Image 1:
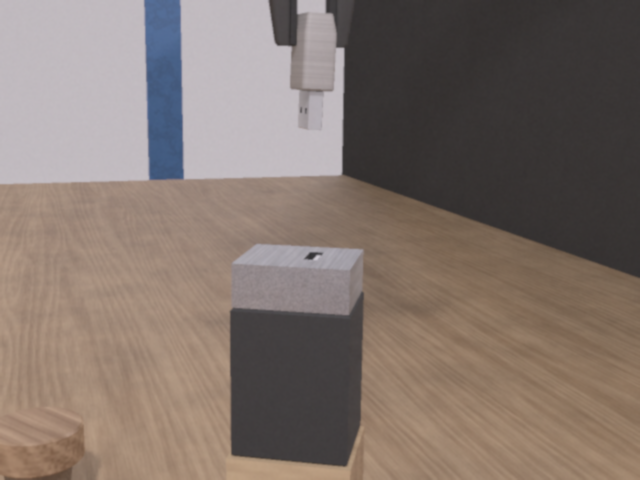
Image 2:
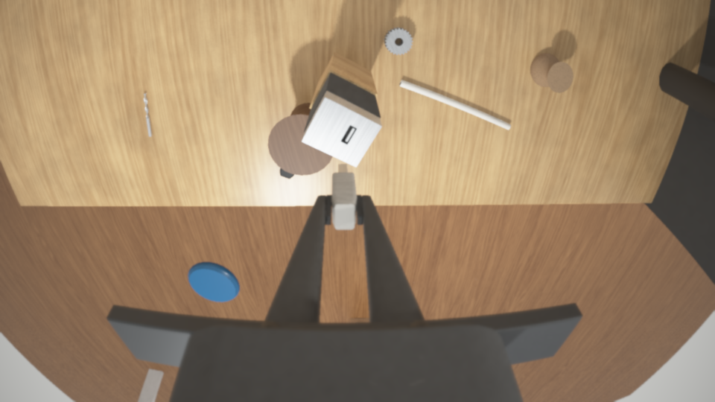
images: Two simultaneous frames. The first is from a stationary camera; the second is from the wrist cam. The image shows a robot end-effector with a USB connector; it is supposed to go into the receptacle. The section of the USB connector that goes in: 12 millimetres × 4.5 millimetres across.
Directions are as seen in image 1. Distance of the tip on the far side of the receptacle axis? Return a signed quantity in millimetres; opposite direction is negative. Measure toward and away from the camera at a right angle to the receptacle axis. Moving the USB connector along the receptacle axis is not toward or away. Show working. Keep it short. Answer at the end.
Image 1: tip at (309, 128), receptacle at (313, 256)
Image 2: tip at (342, 174), receptacle at (348, 135)
Let g be the gap along the axis, d the offset away from image 1's camera, and s the offset to the right in image 1
s ≈ -1.9 mm
In image 1 it looks 40.3 mm out along the axis: 0.98 g + 0.22 d = 40.3
In image 2 it looks 19.5 mm out along the axis: 0.39 g - 0.88 d + 0.28 s = 19.5
Solving: g = 42.0 mm, d = -4.1 mm
So: -4.1

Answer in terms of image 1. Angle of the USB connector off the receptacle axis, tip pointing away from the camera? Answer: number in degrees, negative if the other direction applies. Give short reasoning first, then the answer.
If it were straight, the USB connector would be seen about 86° from end-on
It's seen about 87° from end-on
Its back end leans 87 - 86 = 1° away from the camera, so its tip points towards the camera
So: -1

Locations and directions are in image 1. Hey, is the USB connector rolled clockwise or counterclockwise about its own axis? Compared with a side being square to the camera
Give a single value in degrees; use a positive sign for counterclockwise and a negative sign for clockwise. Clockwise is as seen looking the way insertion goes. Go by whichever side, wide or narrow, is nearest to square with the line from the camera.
17

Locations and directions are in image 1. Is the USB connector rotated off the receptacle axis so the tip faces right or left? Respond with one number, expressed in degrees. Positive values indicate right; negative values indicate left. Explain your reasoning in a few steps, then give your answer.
Tip at (309, 128)
30 mm back along its center line: (314, 31)
If it were straight, that would be at (310, 31)
The difference has a component of 3.5 px right
At about 3.22 px/mm, that's 3.5 / 3.22 = 1.1 mm
Its back end leans asin(1.1 / 30) = 2° that way, so its tip points left
So: -2

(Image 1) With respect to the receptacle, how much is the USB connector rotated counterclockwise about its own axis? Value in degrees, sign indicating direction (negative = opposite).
28

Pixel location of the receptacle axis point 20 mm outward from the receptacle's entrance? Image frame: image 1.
(314, 196)

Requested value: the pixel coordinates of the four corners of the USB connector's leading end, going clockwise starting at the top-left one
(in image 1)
(297, 127), (310, 127), (321, 130), (308, 129)

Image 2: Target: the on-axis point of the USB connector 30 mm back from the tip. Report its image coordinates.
(344, 209)

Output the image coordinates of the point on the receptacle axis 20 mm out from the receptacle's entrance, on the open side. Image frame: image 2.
(348, 149)

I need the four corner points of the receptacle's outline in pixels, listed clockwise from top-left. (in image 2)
(350, 124), (357, 128), (347, 144), (340, 141)

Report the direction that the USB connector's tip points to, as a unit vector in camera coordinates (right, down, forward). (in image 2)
[-0.06, -0.57, 0.82]

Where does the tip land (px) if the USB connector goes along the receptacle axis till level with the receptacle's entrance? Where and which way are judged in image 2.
(343, 139)

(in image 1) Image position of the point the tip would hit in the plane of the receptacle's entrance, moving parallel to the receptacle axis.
(307, 258)
